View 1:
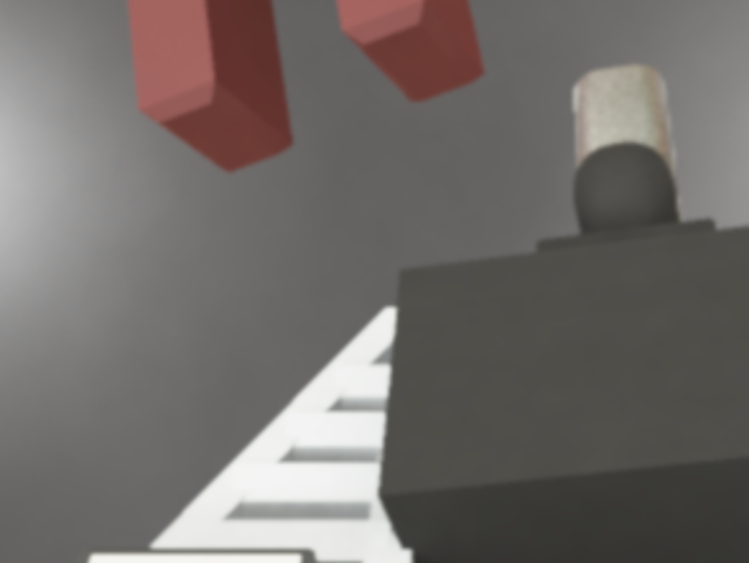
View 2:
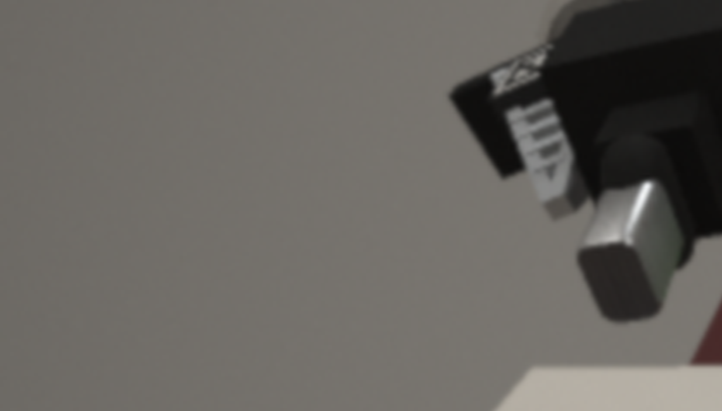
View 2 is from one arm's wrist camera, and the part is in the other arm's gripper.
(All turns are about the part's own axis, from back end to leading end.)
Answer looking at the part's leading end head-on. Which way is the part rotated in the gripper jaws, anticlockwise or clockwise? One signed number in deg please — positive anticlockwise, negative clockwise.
-10
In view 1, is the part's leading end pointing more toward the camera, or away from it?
Away
